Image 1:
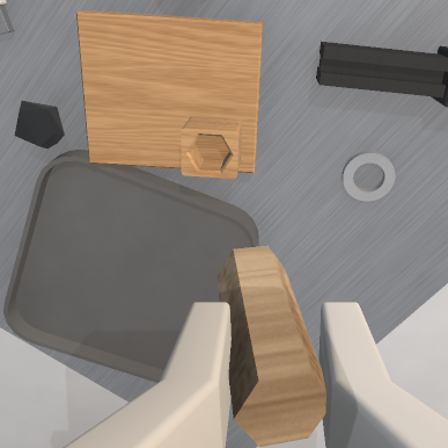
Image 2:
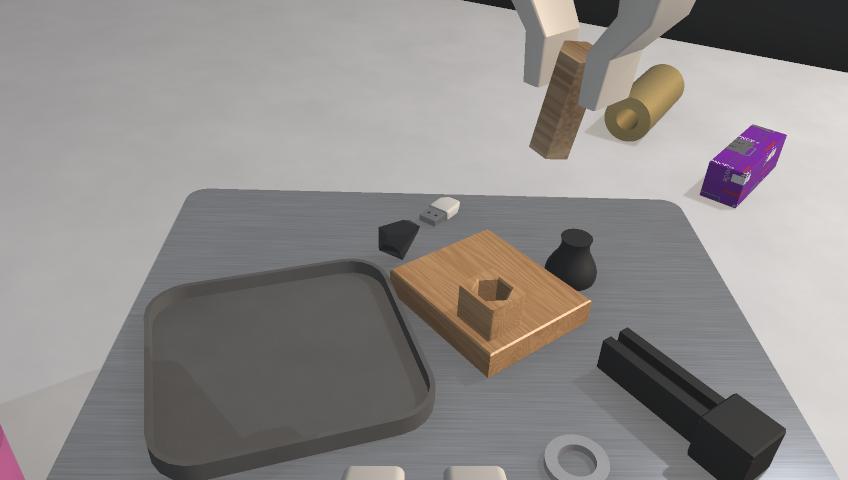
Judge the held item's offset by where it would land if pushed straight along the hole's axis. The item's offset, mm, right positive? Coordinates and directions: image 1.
22 mm
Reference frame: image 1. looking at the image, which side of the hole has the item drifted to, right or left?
right
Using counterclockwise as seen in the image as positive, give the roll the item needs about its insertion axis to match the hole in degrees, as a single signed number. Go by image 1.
-4
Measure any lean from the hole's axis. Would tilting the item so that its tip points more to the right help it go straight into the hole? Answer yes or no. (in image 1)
yes
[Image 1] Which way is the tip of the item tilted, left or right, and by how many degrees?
Left, 11 degrees
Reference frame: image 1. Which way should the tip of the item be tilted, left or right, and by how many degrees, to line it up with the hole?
Right, 11 degrees
